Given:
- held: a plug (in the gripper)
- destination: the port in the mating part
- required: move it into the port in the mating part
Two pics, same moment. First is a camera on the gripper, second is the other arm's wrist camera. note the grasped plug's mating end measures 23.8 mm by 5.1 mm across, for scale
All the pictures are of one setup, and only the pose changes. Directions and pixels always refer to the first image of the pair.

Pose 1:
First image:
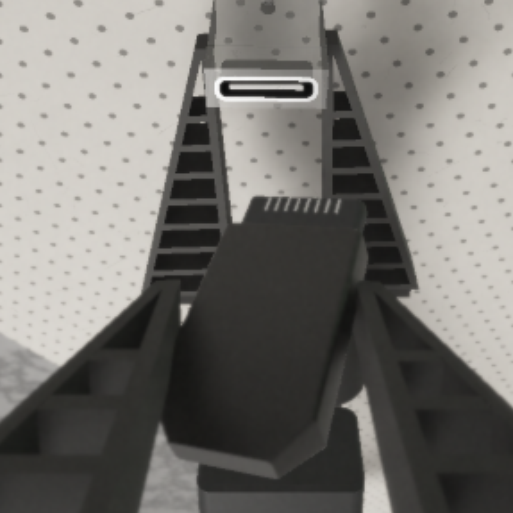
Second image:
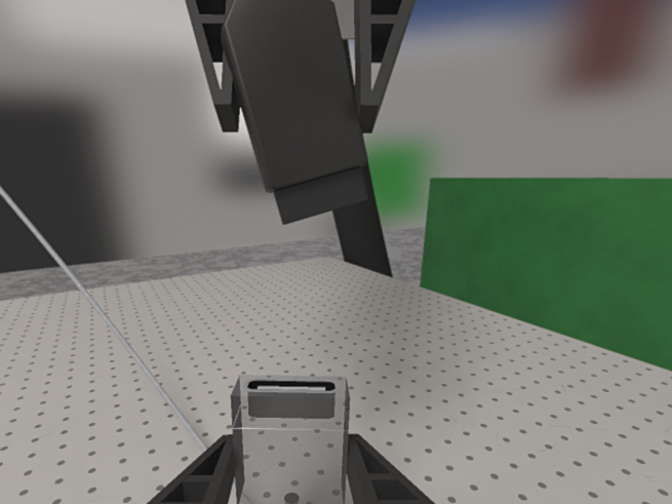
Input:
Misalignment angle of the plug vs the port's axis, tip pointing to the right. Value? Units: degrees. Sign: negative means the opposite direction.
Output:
16

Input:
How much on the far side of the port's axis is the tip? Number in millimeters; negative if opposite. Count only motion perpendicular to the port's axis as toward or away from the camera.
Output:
-8.2

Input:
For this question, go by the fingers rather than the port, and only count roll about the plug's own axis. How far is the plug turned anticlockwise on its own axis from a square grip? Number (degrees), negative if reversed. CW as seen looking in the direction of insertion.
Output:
15

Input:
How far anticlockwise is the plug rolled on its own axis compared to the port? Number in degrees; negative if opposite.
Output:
15

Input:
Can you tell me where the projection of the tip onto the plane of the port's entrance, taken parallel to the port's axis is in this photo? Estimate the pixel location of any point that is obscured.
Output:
(301,63)

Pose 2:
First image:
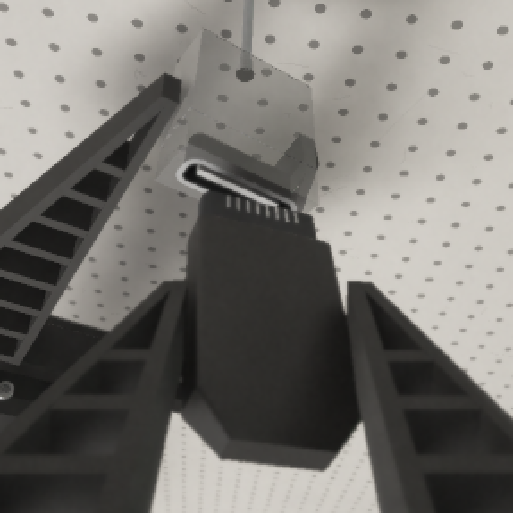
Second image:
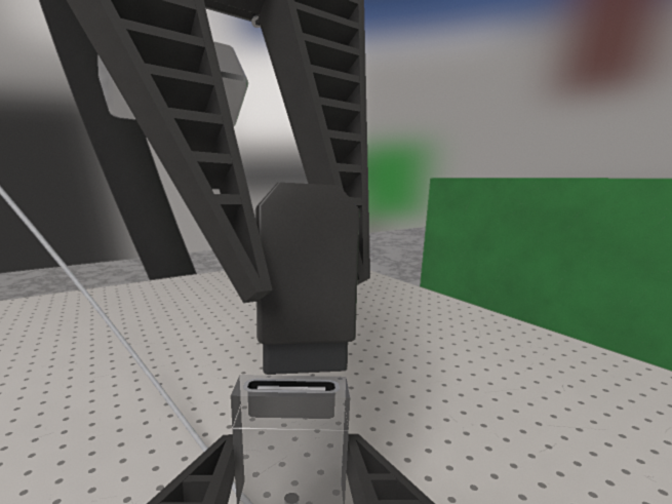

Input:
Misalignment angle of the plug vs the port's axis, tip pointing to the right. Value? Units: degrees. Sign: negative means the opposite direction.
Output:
-4

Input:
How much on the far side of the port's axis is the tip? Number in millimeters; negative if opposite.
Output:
0.9

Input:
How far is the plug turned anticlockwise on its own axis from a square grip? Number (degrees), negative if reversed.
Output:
-21

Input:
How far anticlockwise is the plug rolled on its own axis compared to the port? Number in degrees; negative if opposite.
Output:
12

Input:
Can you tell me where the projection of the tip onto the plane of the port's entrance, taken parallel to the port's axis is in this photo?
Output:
(257,196)
